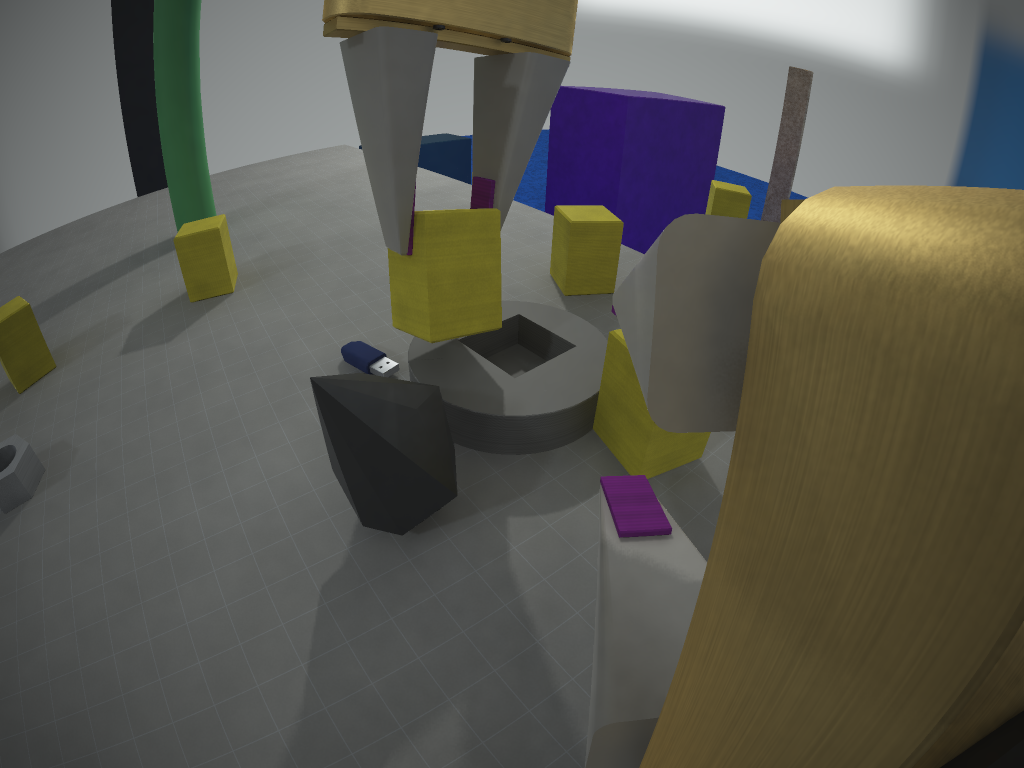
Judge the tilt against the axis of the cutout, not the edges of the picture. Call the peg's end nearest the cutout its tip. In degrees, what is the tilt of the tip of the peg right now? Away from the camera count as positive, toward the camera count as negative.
-17°
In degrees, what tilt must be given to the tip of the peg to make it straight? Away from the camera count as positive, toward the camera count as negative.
+17°
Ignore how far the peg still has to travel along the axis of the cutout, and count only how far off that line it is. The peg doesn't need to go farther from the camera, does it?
Yes, it does.
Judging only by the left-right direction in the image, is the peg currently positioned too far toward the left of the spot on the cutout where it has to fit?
Yes
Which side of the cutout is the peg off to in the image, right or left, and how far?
Left, 36.1 mm
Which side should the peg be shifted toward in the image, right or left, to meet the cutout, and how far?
Right, 36.1 mm
